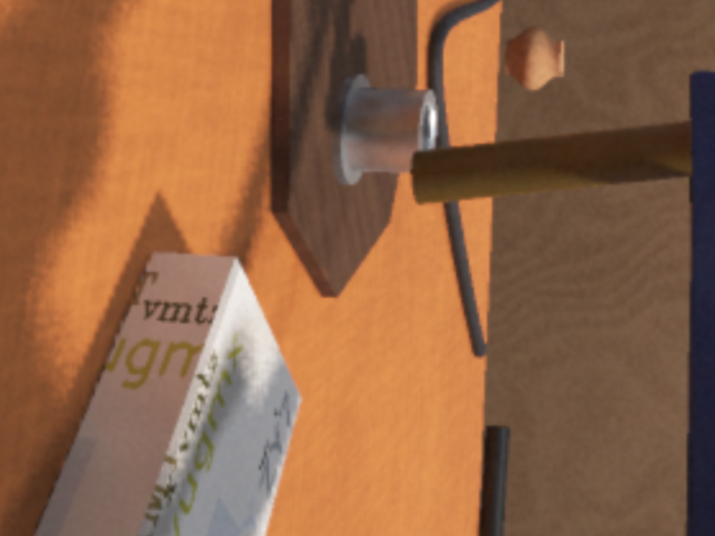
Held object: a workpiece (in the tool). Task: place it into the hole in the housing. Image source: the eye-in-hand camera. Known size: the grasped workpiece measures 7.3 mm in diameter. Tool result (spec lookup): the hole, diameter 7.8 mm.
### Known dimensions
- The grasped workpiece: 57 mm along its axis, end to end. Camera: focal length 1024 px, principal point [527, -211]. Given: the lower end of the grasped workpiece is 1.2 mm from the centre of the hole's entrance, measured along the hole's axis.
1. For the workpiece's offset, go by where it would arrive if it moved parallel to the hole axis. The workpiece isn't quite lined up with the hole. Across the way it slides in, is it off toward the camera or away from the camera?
toward
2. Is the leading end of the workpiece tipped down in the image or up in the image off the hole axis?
down
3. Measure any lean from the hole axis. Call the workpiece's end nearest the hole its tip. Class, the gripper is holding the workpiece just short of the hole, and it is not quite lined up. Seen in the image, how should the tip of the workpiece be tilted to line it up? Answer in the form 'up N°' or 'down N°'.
up 8°
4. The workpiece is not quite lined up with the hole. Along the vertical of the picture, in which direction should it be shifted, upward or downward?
Upward
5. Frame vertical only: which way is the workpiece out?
Toward the bottom
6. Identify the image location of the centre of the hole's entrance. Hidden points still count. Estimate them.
[428, 131]
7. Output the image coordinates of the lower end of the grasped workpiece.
[417, 177]
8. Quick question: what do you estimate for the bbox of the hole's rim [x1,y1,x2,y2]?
[422, 105, 433, 158]
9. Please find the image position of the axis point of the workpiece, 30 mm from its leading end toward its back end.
[625, 155]
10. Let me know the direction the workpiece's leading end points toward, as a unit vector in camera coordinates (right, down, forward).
[-0.98, 0.15, 0.12]
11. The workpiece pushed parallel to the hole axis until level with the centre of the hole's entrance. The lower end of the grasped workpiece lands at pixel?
[409, 177]
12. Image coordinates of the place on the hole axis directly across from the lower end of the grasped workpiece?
[435, 131]
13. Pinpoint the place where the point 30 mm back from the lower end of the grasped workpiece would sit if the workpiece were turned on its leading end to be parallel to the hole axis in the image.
[627, 188]
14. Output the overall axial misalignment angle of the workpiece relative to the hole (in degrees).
8°
